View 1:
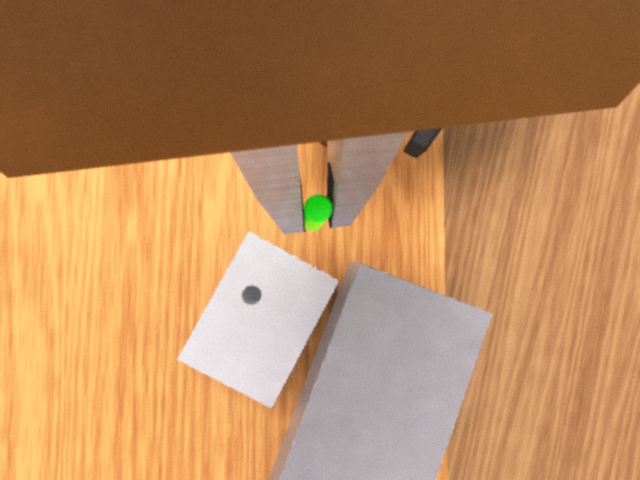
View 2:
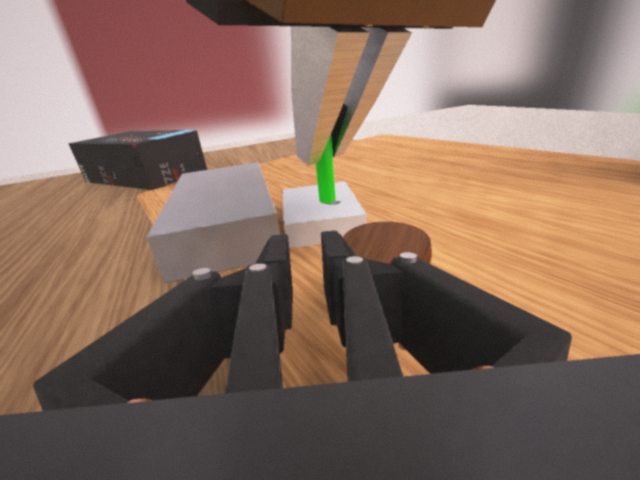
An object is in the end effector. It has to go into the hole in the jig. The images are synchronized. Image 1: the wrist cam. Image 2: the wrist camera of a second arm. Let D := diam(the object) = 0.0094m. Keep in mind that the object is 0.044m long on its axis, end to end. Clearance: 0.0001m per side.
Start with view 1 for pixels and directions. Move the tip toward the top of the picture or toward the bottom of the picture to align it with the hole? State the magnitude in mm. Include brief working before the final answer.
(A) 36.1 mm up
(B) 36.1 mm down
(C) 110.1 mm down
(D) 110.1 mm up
Tip at x=312, y=220, hole at x=251, y=295
Gap along the axis ≈ 18.7 mm
Pushed straight in, it lands at x=310, y=224
Its miss has a component of 70.8 px toward the top of the picture
Scale that way ≈ 1.96 px/mm
Offset = 70.8 / 1.96 = 36.1 mm
So: B
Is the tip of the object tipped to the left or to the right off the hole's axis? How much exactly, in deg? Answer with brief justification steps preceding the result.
Tip at x=312, y=220
30 mm back along its center line: x=316, y=213
If it were straight, that would be at x=316, y=213
The difference has a component of 0.0 px to the right
At about 2.68 px/mm, that's 0.0 / 2.68 = 0.0 mm
Its tail end leans asin(0.0 / 30) = 0° that way
So: 0 deg
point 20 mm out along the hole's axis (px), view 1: x=245, y=300
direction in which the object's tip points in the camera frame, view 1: [-0.07, 0.04, 1.00]
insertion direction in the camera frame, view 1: [-0.07, 0.04, 1.00]
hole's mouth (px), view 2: x=333, y=202
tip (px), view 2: x=327, y=201
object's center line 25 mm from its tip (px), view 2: x=323, y=155
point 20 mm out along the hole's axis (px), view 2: x=331, y=174
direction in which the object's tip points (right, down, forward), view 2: [0.10, 0.88, 0.46]
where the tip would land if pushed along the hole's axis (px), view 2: x=330, y=231
